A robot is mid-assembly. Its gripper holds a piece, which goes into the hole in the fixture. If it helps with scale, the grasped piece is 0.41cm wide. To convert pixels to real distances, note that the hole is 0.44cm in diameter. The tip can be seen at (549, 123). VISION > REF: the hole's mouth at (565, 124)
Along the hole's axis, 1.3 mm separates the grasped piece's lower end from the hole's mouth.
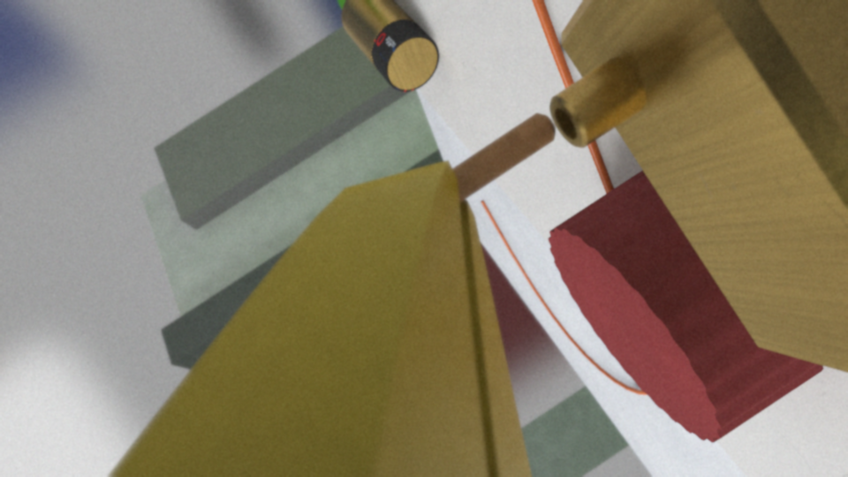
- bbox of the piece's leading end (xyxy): [542, 114, 555, 132]
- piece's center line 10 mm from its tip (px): (483, 167)
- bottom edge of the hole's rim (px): (575, 139)
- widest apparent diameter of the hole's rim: 36 px
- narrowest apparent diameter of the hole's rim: 14 px
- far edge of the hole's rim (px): (559, 127)
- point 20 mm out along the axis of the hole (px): (429, 212)
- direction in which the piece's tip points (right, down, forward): [0.83, -0.55, 0.01]
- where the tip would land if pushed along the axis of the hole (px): (558, 118)
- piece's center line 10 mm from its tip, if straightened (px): (482, 167)

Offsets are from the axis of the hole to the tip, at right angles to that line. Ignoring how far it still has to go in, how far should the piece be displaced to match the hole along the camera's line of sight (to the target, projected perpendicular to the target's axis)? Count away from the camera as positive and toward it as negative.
-1.1 mm

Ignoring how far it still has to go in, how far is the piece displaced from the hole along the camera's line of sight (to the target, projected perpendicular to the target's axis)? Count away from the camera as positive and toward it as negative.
+1.1 mm
